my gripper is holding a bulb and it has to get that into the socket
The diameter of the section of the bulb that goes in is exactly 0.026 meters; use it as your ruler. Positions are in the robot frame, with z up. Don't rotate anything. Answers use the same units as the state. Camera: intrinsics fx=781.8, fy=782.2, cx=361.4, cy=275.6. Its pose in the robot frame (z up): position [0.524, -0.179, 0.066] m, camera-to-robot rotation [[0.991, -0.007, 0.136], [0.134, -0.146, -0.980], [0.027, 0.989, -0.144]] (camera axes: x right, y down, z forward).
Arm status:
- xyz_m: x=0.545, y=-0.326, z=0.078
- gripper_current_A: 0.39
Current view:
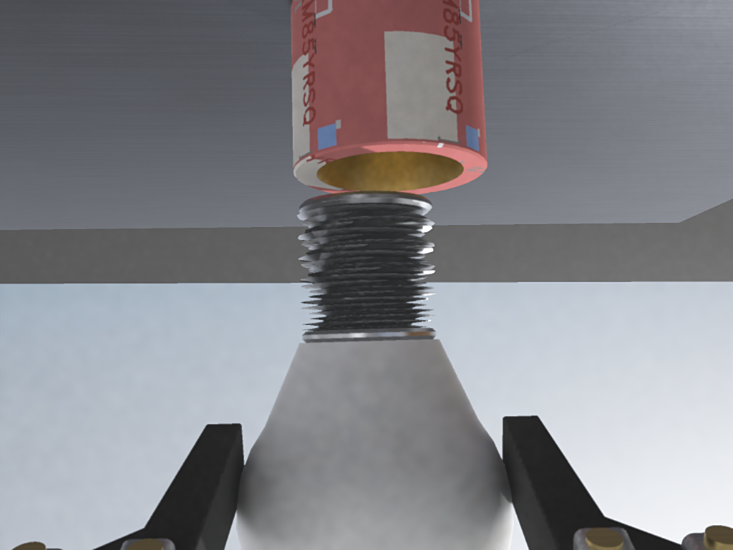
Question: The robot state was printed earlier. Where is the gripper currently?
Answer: x=0.545, y=-0.326, z=0.078

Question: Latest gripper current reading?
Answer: 0.39 A

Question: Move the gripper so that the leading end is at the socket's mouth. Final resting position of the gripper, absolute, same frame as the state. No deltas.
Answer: x=0.549, y=-0.322, z=0.073
